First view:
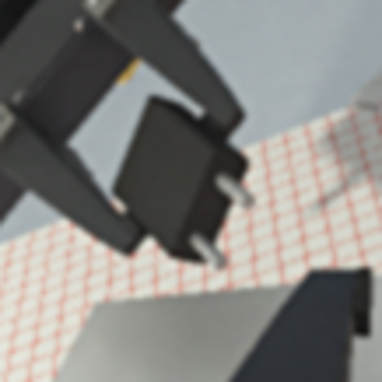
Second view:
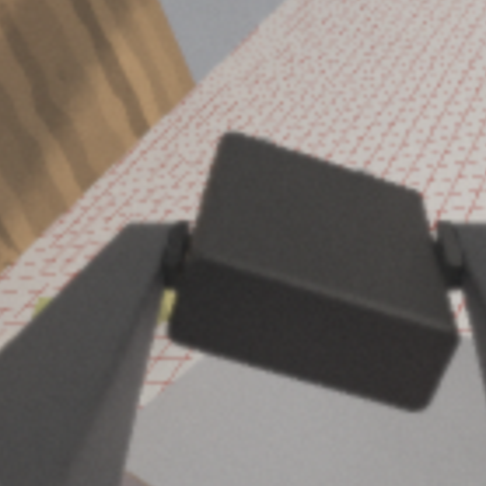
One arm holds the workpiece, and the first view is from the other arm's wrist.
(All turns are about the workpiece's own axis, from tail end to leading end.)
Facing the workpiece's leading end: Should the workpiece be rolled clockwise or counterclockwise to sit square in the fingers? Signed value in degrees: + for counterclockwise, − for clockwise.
-19
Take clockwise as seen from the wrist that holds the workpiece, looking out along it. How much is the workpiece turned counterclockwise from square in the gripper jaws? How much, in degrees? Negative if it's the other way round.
-19
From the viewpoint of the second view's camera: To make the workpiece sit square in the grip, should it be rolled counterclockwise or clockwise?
counterclockwise
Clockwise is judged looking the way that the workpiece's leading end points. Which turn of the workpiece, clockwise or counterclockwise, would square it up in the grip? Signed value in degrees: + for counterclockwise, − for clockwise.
19
